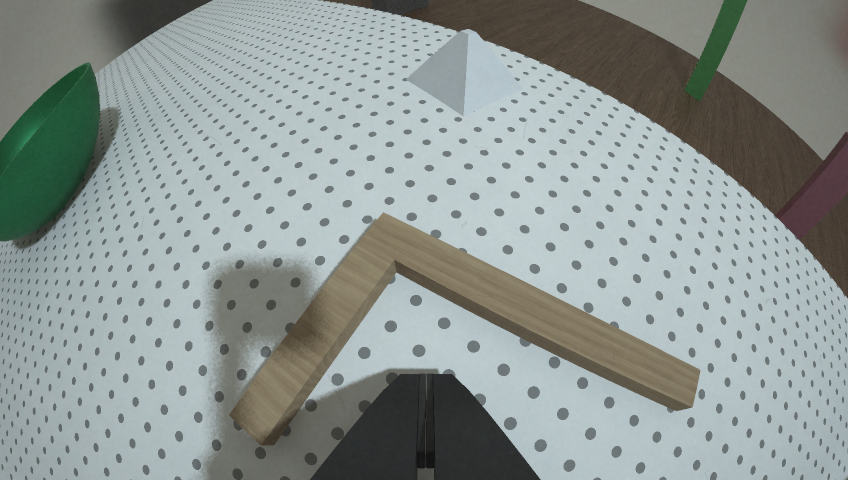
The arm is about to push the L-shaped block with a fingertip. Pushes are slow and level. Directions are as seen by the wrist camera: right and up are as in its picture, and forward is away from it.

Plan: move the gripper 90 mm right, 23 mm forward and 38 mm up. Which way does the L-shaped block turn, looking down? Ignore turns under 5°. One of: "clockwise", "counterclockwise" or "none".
counterclockwise

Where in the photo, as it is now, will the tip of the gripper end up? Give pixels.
(633, 260)
